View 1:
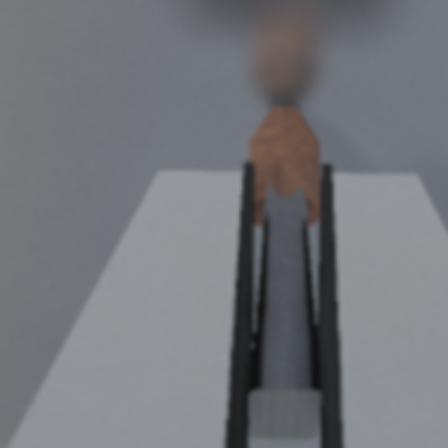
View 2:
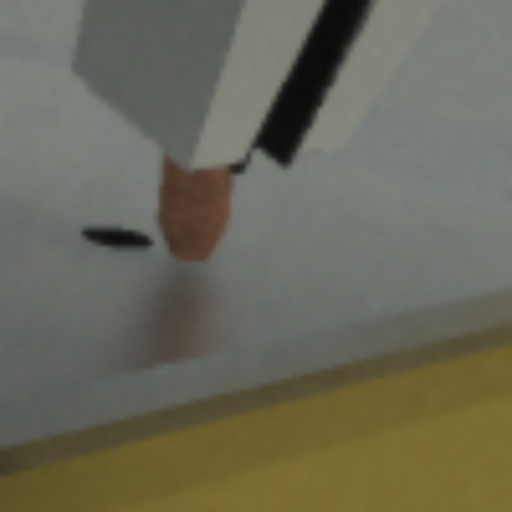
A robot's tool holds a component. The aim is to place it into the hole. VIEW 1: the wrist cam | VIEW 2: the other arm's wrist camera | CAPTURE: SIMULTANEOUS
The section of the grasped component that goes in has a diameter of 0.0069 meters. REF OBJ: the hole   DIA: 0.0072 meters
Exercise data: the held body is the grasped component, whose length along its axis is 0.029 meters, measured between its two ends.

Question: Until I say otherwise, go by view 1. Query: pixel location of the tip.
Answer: [284, 116]

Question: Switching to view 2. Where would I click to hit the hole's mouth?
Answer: [117, 237]

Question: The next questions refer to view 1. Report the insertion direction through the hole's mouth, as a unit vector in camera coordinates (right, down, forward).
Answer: [0.02, -0.68, 0.73]

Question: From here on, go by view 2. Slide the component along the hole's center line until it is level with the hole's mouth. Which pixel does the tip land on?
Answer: [187, 266]

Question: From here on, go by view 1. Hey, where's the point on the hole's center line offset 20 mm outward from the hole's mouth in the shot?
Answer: [278, 343]

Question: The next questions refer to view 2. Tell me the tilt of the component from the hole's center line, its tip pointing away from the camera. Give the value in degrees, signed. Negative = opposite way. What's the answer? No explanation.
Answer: -2

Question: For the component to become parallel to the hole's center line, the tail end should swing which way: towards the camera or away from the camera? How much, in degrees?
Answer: Towards, 2°

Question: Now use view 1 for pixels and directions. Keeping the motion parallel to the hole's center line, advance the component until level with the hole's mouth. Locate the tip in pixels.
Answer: [284, 108]

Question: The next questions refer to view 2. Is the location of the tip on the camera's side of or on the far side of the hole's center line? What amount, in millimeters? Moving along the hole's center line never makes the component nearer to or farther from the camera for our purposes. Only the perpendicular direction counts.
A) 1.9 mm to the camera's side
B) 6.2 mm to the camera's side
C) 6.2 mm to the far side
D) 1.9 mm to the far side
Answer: B

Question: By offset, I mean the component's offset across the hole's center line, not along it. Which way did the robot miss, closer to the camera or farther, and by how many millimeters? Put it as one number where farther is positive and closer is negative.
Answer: -6.2 mm

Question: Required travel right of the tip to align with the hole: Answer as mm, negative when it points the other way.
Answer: -7.2

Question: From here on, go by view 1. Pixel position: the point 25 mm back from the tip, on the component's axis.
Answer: [284, 364]

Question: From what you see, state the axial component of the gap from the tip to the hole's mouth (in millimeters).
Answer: 1.0 mm

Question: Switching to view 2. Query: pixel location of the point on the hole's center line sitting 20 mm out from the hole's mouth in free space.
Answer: [145, 36]

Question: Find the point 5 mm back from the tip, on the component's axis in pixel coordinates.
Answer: [194, 205]

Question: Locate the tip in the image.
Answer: [189, 256]

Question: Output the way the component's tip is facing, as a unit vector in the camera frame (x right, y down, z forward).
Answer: [-0.10, 0.93, 0.35]

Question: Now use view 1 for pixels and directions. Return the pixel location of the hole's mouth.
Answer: [281, 163]

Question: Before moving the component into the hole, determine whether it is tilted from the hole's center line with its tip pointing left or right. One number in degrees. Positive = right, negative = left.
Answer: -1
